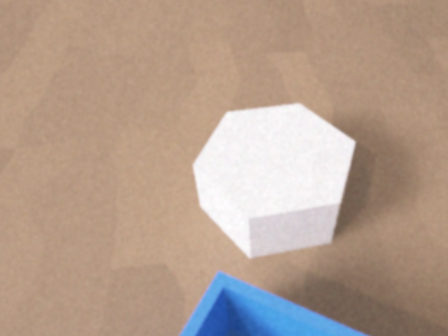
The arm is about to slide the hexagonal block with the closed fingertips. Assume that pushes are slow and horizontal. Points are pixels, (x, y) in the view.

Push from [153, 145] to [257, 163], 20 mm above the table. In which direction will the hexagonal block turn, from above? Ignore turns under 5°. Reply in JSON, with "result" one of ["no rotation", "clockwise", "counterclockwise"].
{"result": "no rotation"}
